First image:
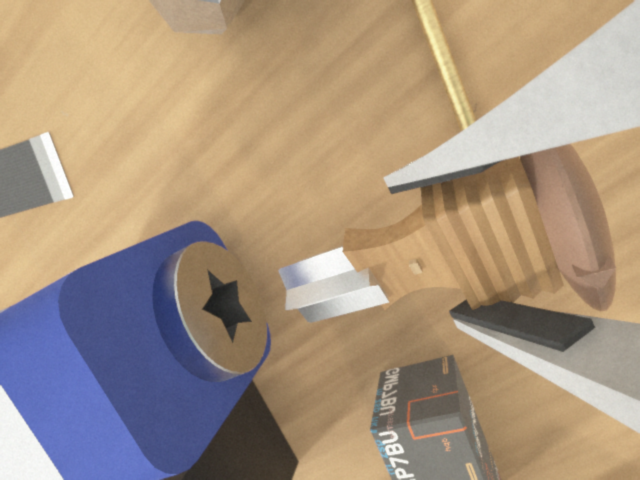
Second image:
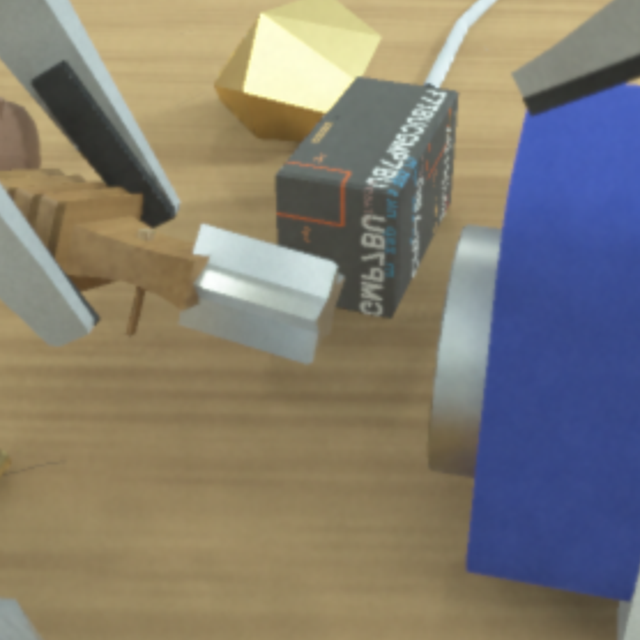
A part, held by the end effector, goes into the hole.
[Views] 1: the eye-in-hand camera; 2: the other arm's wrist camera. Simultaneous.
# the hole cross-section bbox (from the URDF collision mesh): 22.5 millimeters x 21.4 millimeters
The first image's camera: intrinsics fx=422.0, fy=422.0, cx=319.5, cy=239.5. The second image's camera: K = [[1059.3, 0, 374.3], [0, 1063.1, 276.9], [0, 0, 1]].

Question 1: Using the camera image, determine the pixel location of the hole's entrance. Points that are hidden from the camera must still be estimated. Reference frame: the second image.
(448,346)
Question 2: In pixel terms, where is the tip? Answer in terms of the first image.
(296,291)
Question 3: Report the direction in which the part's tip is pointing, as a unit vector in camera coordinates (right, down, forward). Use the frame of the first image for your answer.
[-0.85, 0.31, 0.43]
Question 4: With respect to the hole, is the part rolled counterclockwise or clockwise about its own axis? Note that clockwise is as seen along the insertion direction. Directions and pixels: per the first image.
counterclockwise
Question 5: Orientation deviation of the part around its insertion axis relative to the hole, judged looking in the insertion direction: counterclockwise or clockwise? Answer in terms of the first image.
counterclockwise
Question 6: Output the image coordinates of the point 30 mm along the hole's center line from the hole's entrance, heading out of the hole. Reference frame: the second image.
(271,320)
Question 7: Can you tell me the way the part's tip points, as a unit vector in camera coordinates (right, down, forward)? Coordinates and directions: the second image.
[0.95, 0.28, -0.14]
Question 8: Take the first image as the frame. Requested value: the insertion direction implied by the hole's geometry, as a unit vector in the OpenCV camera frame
[-0.86, 0.40, 0.32]
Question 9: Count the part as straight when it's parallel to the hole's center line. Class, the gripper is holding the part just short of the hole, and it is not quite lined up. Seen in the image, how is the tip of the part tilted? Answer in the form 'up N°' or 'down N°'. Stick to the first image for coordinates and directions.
up 5°
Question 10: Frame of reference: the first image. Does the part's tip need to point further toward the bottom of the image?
Yes
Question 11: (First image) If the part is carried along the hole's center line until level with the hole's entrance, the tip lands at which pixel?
(235,317)
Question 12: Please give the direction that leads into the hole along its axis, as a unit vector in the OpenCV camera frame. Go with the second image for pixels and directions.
[0.98, 0.14, -0.16]
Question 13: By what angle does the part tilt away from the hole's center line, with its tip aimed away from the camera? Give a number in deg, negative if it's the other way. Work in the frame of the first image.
6
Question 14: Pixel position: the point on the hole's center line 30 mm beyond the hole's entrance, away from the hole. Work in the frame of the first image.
(315,264)
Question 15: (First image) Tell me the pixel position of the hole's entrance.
(227,304)
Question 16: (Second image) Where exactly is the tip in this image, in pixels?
(328,312)
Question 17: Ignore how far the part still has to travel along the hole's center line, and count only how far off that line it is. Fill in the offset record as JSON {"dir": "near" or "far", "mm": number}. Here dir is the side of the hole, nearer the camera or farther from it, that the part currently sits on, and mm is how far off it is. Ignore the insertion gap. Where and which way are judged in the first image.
{"dir": "far", "mm": 1.1}
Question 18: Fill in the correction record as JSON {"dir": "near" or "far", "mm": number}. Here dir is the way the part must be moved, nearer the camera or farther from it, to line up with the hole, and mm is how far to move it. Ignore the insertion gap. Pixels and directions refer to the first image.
{"dir": "near", "mm": 1.1}
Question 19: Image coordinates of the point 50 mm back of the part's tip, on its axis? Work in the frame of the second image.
(61,232)
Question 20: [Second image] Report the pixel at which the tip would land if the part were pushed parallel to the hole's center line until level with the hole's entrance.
(453,330)
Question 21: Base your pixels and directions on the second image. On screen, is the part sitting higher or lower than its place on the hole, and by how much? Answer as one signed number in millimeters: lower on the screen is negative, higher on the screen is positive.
+2.8 mm
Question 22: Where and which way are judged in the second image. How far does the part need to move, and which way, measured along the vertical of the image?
2.8 mm toward the bottom
